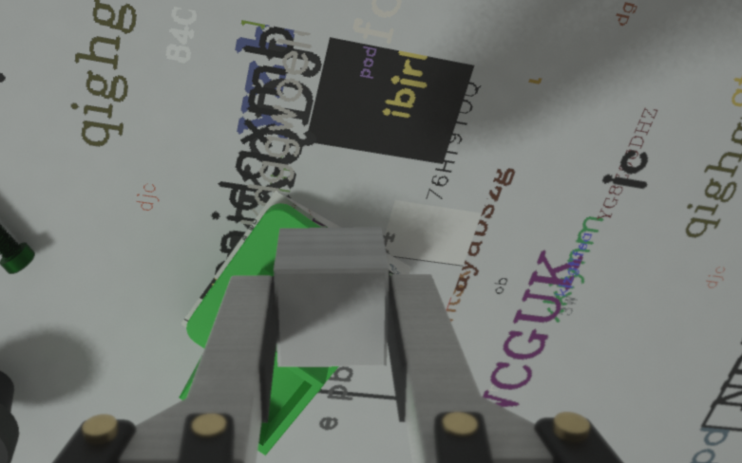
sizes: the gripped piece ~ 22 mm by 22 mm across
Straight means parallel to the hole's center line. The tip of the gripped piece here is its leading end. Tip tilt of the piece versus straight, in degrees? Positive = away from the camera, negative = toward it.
-2°
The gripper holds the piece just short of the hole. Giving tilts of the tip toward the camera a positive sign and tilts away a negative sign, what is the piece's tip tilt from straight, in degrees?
+2°
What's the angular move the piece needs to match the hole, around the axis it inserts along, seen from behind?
35 degrees clockwise
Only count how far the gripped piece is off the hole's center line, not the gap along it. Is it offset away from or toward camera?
Toward
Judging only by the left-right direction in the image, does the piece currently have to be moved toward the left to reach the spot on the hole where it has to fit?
Yes
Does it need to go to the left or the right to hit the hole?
left
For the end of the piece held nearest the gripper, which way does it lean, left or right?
right
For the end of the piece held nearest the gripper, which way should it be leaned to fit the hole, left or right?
left
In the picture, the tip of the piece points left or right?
left
